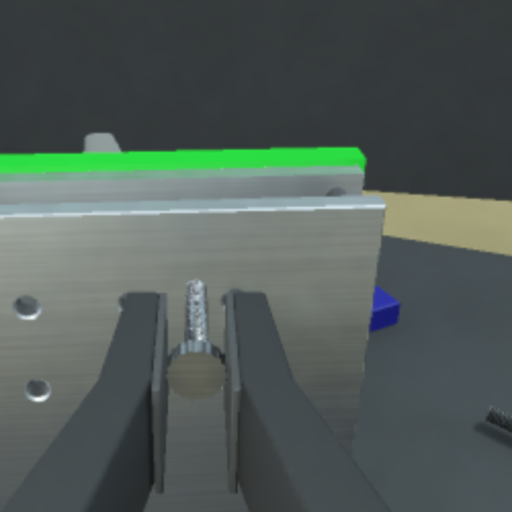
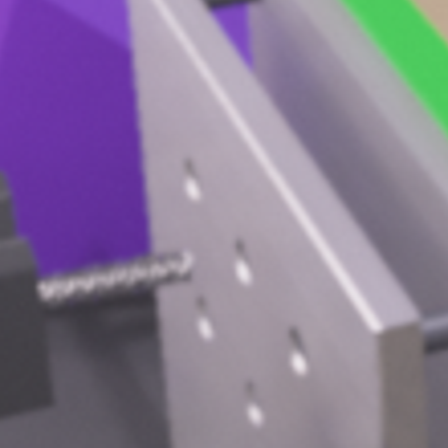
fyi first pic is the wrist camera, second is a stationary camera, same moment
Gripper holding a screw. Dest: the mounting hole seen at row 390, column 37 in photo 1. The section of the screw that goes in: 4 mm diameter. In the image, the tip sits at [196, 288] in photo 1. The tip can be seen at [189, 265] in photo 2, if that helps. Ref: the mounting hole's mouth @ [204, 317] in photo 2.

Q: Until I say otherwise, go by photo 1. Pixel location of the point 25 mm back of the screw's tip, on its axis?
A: [196, 372]

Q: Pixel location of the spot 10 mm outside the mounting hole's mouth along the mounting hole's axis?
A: [30, 422]

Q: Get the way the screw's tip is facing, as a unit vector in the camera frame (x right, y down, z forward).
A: [0.00, -0.46, 0.89]

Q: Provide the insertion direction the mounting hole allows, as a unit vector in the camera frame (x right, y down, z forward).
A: [-0.06, -0.46, 0.89]

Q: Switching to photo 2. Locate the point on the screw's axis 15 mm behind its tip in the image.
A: [58, 289]

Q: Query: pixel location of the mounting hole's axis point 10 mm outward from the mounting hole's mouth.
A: [129, 334]

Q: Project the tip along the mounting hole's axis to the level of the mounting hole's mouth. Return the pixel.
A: [270, 246]

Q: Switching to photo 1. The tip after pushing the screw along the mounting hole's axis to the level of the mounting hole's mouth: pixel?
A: [193, 263]

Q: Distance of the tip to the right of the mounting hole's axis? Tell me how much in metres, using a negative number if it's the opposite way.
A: 0.0300

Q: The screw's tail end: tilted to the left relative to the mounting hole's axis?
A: Yes

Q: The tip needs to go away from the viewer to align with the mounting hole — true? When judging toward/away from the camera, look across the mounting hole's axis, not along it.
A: Yes

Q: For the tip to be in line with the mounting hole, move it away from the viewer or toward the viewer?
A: Away
